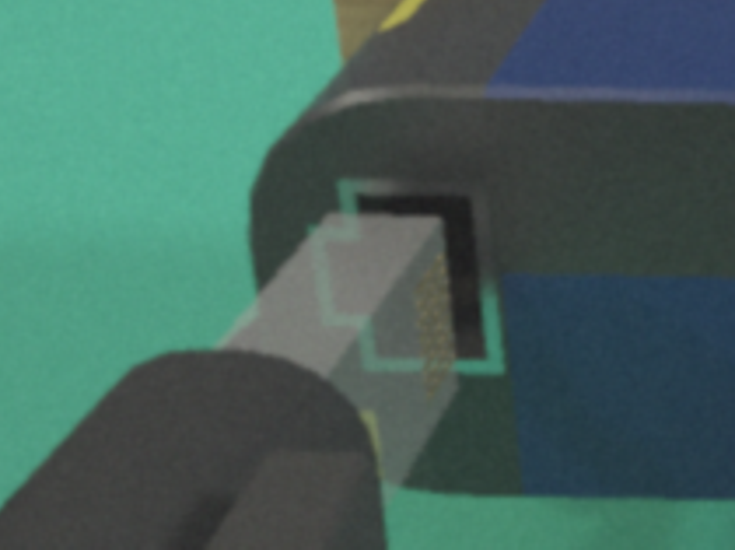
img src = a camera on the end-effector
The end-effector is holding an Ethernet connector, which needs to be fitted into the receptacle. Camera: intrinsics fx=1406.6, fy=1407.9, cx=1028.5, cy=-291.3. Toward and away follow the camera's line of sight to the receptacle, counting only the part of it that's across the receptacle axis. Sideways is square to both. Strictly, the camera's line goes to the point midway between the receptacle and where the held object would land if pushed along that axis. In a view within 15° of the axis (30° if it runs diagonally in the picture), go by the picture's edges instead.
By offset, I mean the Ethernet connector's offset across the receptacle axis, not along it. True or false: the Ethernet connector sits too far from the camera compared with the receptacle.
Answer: False
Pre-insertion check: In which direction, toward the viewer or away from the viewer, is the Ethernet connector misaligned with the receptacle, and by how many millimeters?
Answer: Toward the viewer, 1 mm
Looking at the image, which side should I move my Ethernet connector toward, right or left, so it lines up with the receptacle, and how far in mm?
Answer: Right, 1 mm
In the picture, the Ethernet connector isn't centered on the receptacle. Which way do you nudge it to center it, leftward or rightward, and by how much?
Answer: Rightward, 1 mm
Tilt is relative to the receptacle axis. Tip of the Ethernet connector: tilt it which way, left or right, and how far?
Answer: 2° to the left
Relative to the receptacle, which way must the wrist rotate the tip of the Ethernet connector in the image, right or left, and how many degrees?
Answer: Left, 2 degrees
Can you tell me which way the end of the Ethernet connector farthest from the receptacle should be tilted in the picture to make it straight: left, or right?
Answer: Right
